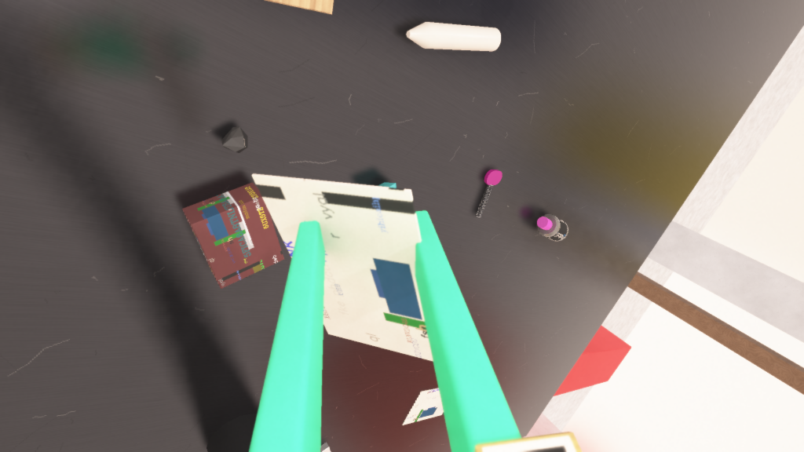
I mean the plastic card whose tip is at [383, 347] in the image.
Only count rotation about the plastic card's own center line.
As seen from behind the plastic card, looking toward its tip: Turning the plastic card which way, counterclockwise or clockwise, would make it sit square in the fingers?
Counterclockwise

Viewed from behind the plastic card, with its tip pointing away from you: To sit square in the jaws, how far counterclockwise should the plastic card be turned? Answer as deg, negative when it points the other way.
29
